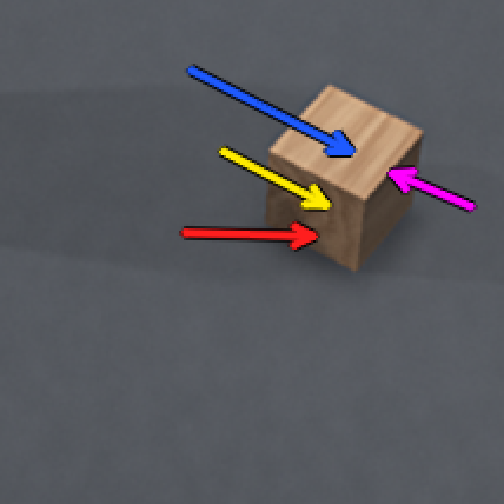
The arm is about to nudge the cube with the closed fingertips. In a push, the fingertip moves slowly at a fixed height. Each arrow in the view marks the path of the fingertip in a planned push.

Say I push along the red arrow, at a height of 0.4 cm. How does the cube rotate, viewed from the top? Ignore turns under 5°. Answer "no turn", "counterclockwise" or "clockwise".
counterclockwise
